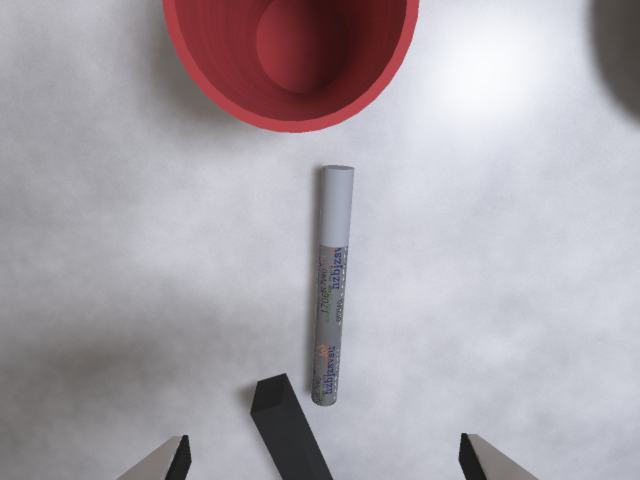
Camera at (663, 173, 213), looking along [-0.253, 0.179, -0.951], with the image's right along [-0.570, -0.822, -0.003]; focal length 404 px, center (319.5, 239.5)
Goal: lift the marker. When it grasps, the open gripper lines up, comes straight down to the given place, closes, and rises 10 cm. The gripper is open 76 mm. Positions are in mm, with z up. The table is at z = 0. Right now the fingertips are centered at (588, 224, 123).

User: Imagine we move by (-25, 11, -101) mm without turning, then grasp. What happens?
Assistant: The fingers miss it, and close on air.
